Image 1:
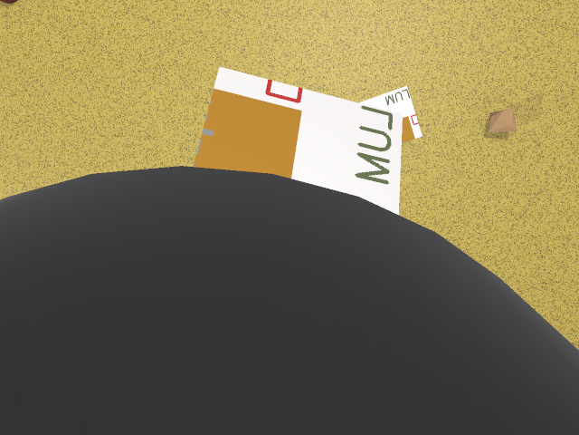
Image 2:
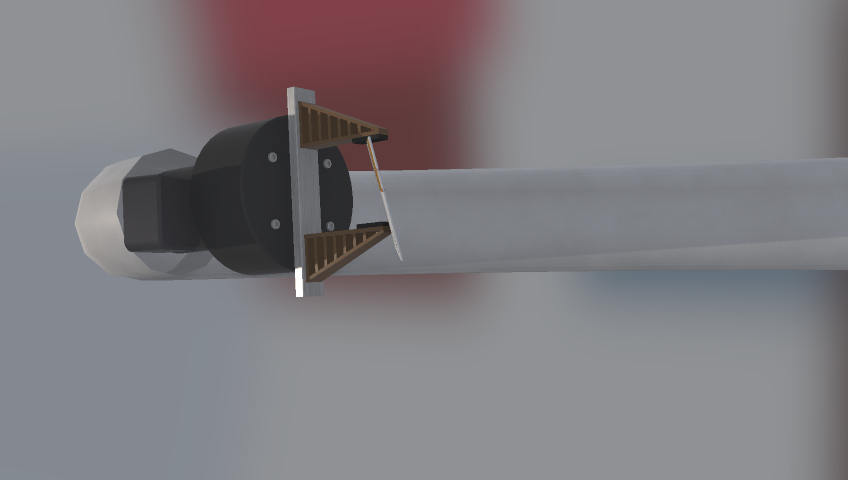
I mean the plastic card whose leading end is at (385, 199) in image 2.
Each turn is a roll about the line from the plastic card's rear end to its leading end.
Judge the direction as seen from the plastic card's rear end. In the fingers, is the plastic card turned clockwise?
Yes

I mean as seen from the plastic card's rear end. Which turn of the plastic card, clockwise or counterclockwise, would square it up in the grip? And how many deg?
Counterclockwise, 12.4 deg

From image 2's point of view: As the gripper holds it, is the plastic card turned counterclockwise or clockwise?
Counterclockwise
